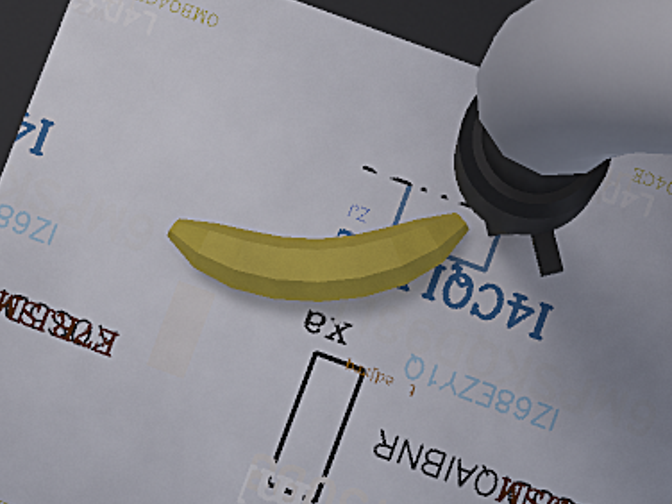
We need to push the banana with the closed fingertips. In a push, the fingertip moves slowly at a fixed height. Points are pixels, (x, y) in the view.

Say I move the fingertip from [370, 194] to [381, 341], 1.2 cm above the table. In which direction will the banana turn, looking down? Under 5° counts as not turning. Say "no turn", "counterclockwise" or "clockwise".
clockwise
